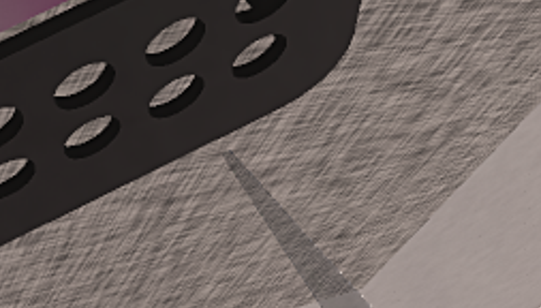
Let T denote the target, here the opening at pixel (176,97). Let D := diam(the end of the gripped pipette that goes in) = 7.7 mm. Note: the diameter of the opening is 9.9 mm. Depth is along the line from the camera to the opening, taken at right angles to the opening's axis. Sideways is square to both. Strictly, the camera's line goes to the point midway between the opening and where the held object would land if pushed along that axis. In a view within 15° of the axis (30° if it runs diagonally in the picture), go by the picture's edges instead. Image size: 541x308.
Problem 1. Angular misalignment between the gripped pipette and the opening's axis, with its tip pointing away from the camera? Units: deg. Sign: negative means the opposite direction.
-7
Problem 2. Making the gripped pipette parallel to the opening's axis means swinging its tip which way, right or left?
Right
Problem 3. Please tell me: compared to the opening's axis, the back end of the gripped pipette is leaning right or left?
Right
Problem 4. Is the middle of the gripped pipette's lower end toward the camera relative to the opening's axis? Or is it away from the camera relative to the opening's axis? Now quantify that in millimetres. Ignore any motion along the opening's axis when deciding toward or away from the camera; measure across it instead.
7.5 mm away
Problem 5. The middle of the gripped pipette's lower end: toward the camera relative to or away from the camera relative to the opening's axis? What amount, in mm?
7.5 mm away
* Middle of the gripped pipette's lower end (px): (226, 152)
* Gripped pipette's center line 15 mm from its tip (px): (284, 228)
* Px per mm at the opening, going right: 6.5
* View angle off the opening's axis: 62°
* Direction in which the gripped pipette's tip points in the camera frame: [-0.50, -0.76, 0.42]
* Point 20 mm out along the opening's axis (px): (244, 196)
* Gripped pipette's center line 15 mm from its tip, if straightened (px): (278, 227)
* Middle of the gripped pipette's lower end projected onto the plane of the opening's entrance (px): (196, 109)
